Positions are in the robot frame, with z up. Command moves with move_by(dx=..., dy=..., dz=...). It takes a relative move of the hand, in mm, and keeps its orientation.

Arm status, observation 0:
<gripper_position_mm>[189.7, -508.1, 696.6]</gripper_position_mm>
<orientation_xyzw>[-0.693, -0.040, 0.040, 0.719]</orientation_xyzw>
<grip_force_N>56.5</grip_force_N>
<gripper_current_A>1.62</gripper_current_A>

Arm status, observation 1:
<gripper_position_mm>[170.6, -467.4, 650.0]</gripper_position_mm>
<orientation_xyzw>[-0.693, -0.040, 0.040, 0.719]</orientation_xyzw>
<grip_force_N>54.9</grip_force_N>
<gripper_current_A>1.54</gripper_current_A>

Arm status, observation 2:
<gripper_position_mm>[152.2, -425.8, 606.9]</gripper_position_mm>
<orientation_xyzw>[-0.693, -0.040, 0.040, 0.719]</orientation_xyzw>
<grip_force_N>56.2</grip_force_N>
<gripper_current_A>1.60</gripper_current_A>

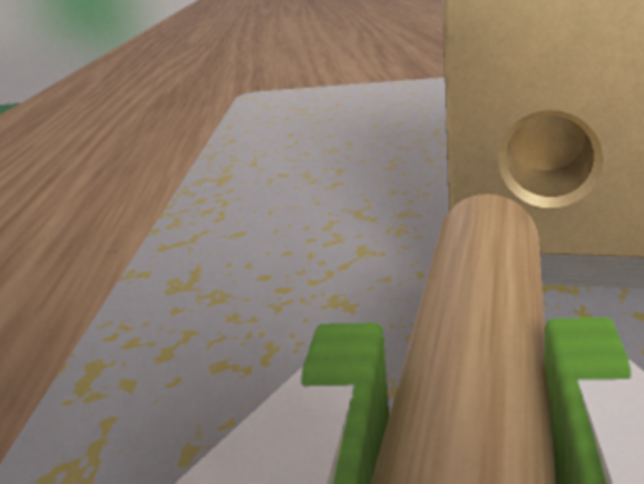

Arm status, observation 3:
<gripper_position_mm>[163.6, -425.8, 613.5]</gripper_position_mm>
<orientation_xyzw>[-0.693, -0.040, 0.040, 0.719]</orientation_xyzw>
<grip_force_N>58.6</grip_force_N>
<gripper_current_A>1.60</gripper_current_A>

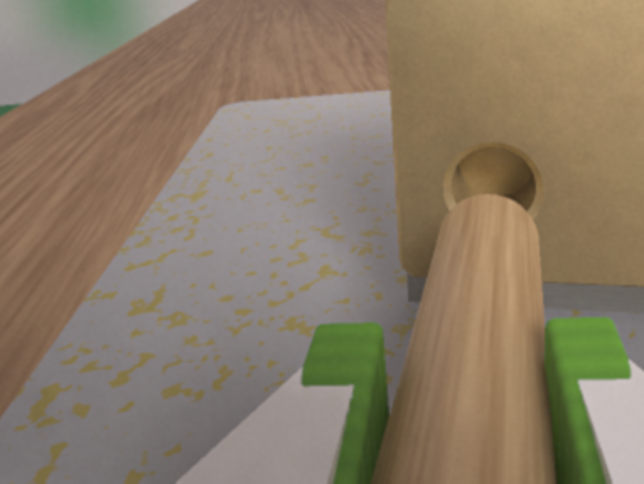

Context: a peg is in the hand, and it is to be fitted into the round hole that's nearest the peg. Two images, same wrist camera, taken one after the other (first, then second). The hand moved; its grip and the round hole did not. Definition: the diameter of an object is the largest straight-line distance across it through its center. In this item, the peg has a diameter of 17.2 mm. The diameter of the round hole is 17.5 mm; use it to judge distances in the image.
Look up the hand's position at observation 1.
[170.6, -467.4, 650.0]
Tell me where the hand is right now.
[163.6, -425.8, 613.5]
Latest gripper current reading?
1.60 A
